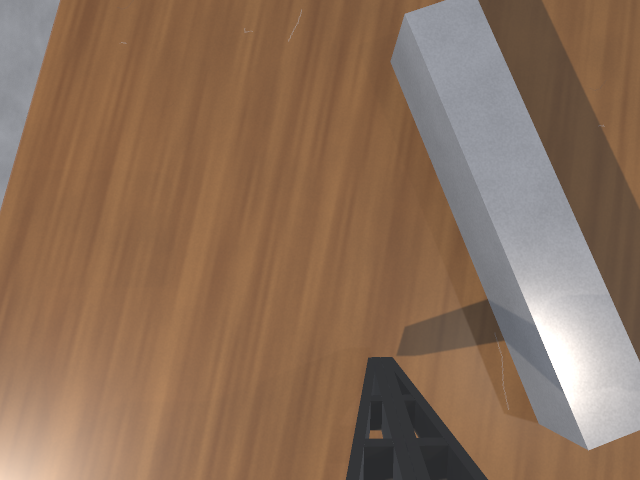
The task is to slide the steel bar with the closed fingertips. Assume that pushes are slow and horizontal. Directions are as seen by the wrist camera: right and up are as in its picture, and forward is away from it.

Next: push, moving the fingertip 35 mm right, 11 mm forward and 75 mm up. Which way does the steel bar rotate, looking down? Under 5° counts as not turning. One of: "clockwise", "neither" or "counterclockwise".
clockwise

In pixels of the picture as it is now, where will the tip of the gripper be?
(474, 149)

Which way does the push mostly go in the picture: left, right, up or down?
up

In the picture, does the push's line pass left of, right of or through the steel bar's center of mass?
Left of it

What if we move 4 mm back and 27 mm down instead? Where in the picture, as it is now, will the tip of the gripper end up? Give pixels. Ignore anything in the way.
(381, 455)

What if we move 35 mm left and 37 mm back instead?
(259, 410)
